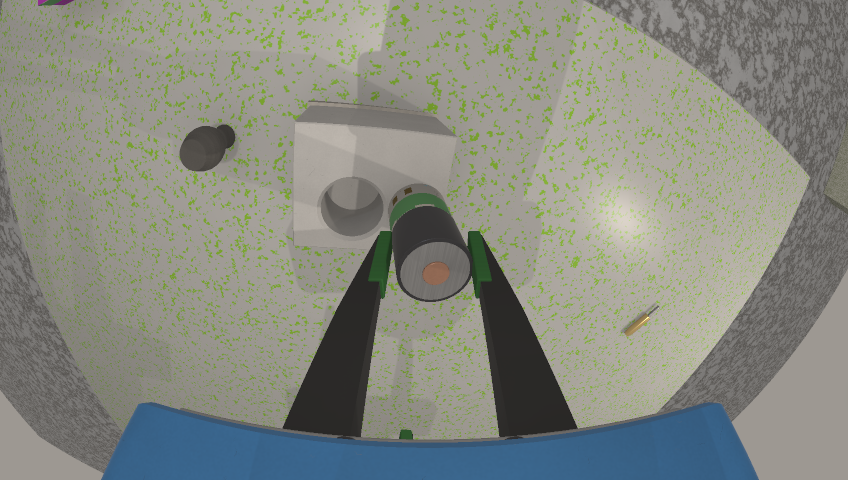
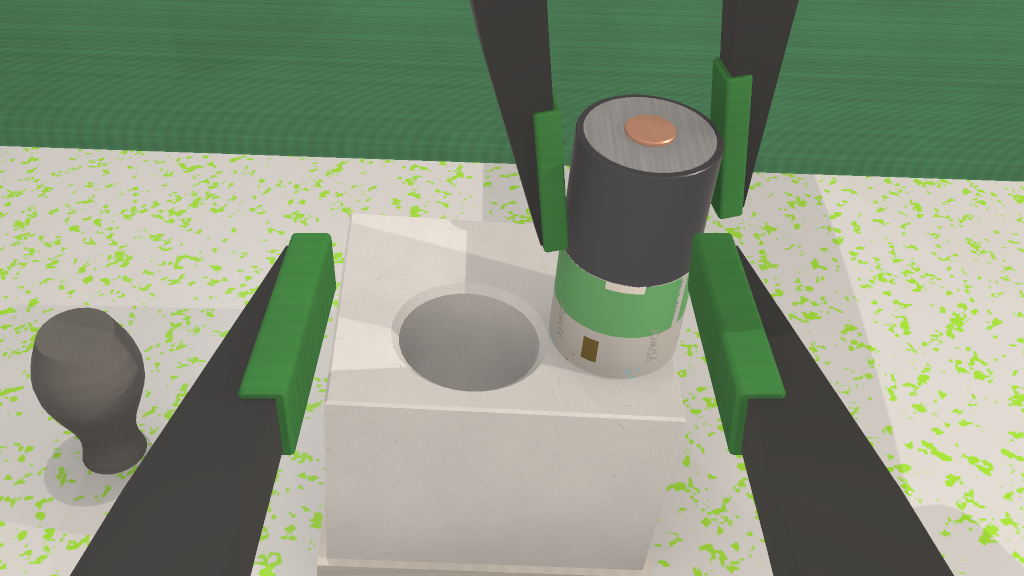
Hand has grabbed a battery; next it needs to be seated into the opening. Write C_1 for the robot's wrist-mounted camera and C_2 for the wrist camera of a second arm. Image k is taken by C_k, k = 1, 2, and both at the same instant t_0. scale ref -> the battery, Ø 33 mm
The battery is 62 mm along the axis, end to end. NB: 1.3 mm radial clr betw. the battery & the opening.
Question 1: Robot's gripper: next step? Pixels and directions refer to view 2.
Shift the battery 35.7 mm left and 8.4 mm towards the camera. Then push it straight in.
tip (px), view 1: (417, 210)
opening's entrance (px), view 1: (352, 210)
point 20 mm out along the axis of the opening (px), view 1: (351, 226)
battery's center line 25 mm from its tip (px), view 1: (423, 231)
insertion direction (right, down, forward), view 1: [-0.18, -0.52, 0.84]
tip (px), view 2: (612, 333)
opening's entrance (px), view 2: (470, 334)
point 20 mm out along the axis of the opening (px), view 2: (476, 274)
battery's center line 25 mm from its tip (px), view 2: (626, 258)
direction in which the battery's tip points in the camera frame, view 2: [-0.08, 0.75, 0.66]
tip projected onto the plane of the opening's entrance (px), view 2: (612, 334)
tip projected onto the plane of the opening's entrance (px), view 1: (416, 209)
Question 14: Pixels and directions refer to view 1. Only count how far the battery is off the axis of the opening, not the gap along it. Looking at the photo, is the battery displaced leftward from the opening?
No
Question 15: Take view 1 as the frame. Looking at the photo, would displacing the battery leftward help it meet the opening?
Yes
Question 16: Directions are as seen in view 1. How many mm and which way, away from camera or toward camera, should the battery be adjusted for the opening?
6.2 mm toward the camera.
